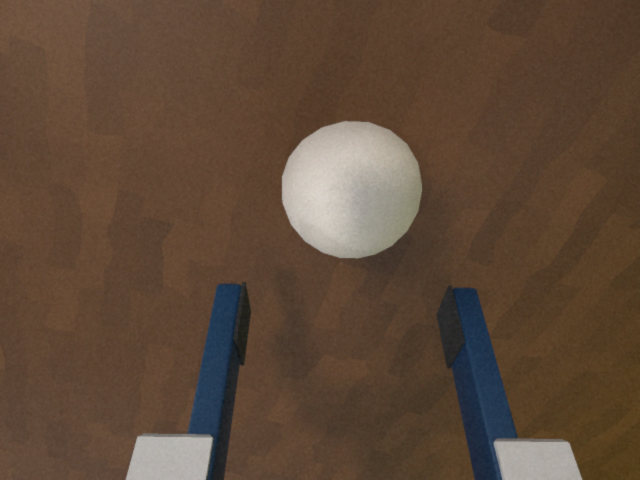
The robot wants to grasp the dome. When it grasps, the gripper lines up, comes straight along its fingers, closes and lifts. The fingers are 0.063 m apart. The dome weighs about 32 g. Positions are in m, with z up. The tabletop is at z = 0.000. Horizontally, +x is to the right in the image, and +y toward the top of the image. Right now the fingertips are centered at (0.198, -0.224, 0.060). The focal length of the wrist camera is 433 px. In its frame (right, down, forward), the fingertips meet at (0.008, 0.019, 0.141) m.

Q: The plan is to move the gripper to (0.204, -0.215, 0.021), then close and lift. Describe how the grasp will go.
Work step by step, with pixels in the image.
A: Open fingertips: (277, 214) and (438, 217)
Their height above the table: 0.021 m
Way in: clear.
The fingers overlap it by 0.010 m from their tips.
They meet a corner or a slope.
That's too steep for friction to hold.
Answer: It slips out of the fingers as they lift.
